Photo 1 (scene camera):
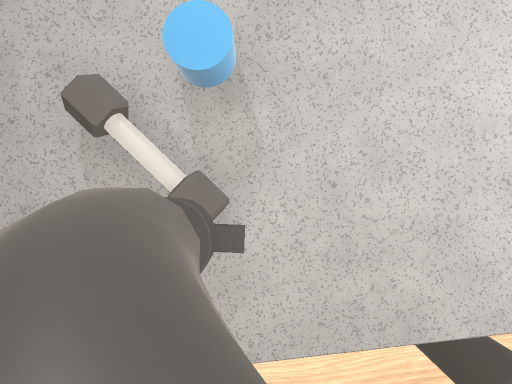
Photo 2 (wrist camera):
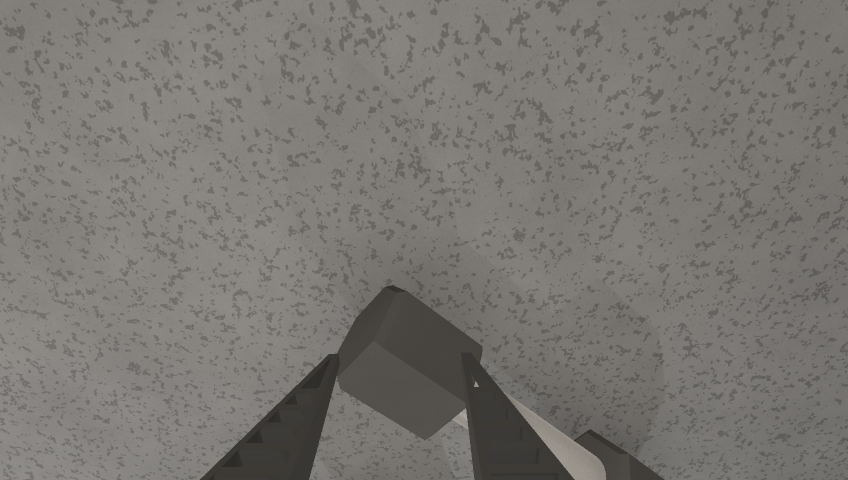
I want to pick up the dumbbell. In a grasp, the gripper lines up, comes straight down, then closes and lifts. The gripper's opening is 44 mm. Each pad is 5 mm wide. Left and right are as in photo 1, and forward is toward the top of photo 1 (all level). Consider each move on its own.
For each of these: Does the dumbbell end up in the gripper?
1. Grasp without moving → No.
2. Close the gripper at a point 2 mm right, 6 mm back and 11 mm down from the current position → No.
